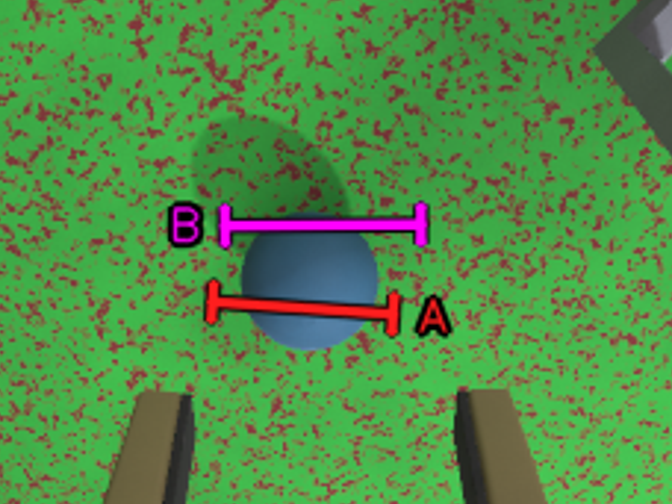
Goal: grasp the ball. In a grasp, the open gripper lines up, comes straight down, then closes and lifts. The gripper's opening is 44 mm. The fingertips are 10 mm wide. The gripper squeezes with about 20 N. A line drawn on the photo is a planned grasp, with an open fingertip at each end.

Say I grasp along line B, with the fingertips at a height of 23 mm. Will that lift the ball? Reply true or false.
false
